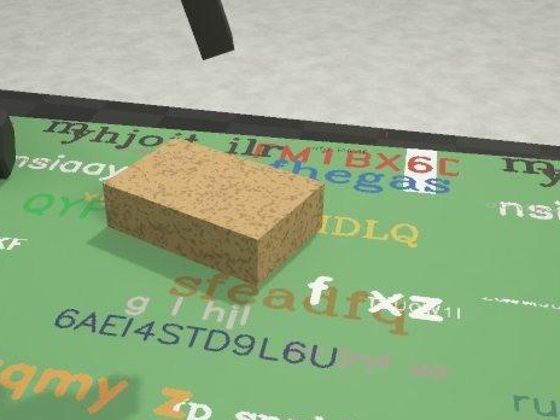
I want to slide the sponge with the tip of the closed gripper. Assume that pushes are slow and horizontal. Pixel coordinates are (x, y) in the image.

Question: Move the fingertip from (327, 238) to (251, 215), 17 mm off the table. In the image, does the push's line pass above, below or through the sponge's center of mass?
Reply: Through it

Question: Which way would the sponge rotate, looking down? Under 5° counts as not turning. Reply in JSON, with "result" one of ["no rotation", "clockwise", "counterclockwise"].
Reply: {"result": "no rotation"}
